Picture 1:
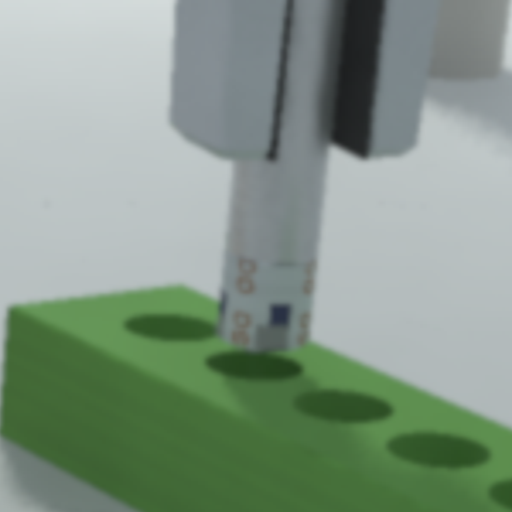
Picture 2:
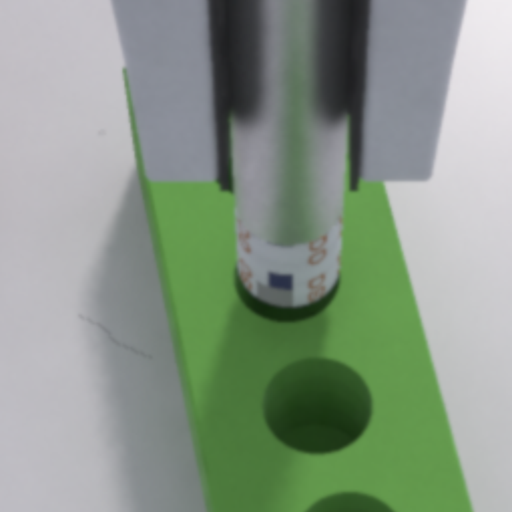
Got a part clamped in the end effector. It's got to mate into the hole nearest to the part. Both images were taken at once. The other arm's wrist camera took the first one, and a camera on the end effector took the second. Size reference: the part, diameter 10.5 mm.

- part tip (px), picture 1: (262, 339)
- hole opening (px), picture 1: (254, 365)
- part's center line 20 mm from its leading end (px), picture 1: (280, 169)
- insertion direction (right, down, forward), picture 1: [-0.14, 0.97, 0.21]
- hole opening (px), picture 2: (286, 276)
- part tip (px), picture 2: (289, 264)
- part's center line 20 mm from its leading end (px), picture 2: (289, 132)
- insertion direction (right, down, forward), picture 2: [0.00, 0.35, 0.94]
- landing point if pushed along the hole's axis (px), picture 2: (289, 284)
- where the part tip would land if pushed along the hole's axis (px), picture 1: (259, 367)
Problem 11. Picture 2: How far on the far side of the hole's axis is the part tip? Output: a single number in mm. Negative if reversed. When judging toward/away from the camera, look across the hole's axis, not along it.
-1.0
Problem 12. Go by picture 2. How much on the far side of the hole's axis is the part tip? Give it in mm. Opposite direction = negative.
-1.0
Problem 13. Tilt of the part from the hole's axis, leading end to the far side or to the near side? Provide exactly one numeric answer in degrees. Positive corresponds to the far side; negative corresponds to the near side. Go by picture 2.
0
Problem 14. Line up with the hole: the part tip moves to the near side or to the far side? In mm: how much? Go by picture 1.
0.7 mm to the far side
